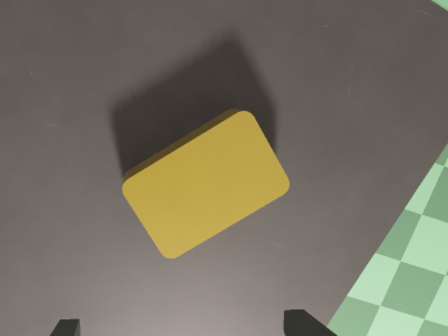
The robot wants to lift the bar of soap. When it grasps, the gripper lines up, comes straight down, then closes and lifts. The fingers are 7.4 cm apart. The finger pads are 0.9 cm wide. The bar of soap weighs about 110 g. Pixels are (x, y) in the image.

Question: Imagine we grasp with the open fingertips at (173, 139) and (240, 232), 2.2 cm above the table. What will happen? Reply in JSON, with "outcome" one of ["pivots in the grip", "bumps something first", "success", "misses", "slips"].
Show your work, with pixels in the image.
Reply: Way in: clear.
The fingers overlap it by 0.5 cm from their tips.
Width at the pads: 5.9 cm
Once gripped, the pads press on it about 5° from head-on.
Weight: about 110 g
Center of mass: (202, 182), 0.1 cm horizontally from the middle of where it's gripped
The pads can hold that.
Answer: {"outcome": "success"}
